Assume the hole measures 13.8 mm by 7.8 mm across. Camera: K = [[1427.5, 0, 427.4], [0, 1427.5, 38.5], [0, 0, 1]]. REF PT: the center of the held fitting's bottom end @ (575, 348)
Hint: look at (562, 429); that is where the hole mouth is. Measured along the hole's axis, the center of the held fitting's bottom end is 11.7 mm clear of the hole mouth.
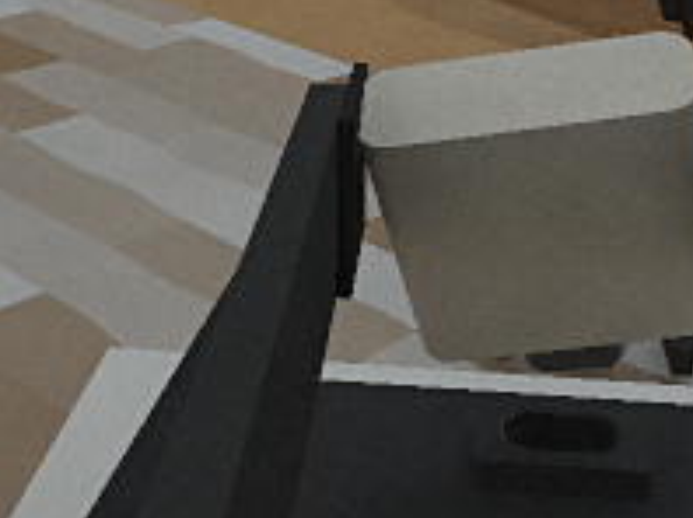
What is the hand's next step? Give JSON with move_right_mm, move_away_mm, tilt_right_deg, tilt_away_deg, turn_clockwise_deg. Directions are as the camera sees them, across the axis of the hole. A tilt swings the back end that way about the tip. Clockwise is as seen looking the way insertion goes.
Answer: {"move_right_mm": -0.9, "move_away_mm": 1.3, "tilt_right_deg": 9, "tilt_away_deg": 25, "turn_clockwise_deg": 3}
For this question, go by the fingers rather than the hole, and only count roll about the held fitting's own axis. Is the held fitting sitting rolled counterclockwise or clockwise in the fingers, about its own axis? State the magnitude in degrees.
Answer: Counterclockwise, 2 deg
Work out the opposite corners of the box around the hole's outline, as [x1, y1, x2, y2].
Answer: [504, 409, 620, 450]
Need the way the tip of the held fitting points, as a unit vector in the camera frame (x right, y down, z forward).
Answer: [0.18, 0.73, 0.65]
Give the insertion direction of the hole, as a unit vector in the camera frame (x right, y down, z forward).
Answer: [-0.02, 0.95, 0.31]
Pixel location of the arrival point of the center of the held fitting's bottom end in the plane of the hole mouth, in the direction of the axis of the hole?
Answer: (569, 436)
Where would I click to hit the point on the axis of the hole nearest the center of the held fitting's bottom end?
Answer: (567, 341)
